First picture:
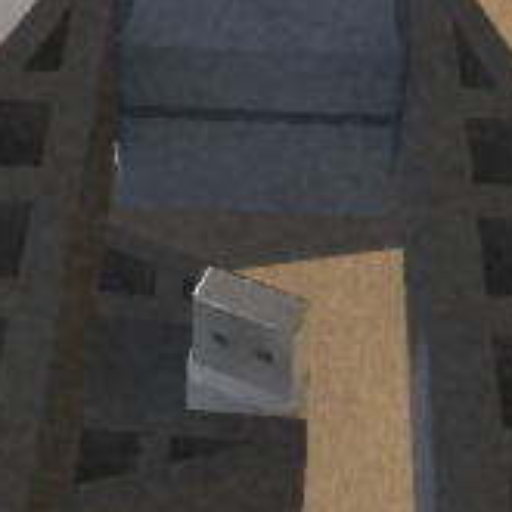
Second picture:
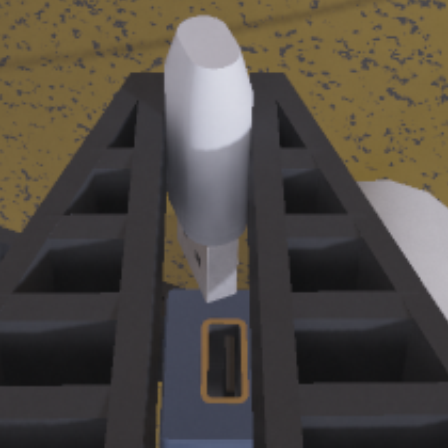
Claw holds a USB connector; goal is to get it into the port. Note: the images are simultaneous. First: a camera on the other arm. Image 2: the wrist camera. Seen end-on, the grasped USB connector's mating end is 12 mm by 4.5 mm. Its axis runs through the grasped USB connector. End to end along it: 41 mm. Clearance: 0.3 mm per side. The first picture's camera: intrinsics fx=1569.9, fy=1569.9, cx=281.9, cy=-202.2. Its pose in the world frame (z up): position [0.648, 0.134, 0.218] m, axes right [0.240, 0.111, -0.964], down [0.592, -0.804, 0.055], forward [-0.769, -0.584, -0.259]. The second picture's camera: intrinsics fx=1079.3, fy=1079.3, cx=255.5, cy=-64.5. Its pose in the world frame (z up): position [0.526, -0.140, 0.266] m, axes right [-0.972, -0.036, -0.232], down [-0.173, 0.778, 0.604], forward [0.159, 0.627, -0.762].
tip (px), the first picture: (251, 299)
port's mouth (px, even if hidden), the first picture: (258, 137)
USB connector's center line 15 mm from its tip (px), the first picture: (248, 381)
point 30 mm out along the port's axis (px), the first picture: (251, 316)
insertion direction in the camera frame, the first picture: [0.04, -0.80, -0.60]
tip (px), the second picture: (206, 265)
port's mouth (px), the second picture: (224, 359)
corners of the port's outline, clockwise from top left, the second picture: (207, 323), (240, 324), (242, 397), (207, 397)
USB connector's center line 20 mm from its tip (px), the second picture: (207, 166)
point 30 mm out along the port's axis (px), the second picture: (232, 228)
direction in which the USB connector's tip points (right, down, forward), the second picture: [-0.03, 0.82, 0.57]
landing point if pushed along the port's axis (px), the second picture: (202, 359)
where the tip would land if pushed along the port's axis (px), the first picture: (257, 164)

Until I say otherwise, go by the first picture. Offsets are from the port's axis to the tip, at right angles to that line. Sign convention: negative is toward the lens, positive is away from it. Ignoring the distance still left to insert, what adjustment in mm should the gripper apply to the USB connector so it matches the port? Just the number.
3.4

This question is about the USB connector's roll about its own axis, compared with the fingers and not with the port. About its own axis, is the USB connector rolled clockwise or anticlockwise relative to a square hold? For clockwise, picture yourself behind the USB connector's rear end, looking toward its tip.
anticlockwise

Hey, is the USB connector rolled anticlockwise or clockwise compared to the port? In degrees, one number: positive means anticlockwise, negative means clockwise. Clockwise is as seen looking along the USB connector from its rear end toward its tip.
21

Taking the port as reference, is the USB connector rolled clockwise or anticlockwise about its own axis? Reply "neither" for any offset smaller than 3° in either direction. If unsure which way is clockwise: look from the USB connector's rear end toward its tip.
anticlockwise

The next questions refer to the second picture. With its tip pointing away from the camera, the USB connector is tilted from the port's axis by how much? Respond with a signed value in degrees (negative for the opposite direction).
0
